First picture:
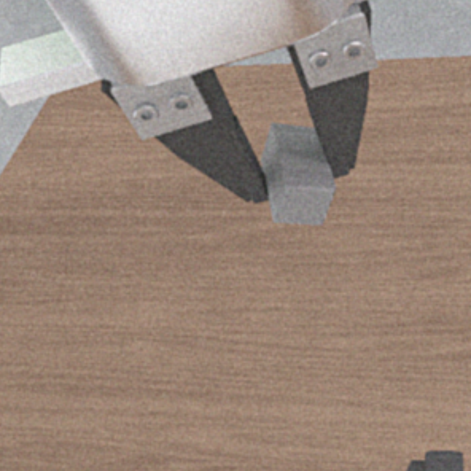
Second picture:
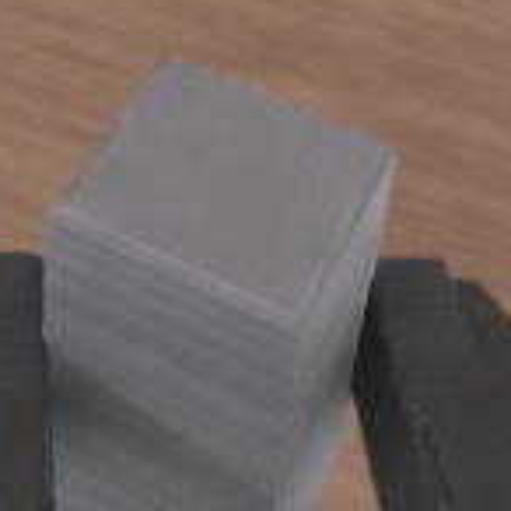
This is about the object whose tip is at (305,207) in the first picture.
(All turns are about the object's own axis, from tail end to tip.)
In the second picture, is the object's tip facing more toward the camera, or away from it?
Toward
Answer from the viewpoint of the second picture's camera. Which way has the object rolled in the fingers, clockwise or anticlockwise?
Clockwise
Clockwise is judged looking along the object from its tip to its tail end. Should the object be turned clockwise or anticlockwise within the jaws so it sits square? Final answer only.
Anticlockwise
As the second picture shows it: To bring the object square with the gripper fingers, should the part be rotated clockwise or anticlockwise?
Anticlockwise
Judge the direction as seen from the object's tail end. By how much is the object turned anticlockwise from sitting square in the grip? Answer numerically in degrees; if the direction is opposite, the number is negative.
31
